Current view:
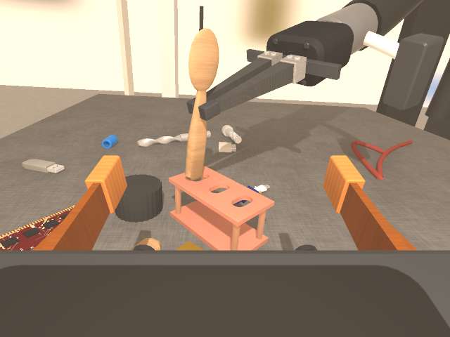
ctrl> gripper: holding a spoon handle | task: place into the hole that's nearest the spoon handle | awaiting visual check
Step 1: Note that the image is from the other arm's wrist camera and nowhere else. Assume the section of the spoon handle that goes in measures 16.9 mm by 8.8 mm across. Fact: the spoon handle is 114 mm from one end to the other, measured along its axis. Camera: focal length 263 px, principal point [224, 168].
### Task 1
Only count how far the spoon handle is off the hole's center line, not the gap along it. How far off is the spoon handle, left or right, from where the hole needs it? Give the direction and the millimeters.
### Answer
5.0 mm left
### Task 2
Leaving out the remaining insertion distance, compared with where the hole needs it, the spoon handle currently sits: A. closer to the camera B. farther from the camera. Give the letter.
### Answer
A
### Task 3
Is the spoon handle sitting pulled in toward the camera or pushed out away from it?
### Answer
Pulled in toward the camera, 3.9 mm.
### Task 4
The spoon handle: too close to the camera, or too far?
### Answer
Too close
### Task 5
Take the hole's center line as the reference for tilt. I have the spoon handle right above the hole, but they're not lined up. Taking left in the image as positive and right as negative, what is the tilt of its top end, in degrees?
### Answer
-4°
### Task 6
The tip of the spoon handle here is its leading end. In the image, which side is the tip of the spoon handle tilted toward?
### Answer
Left
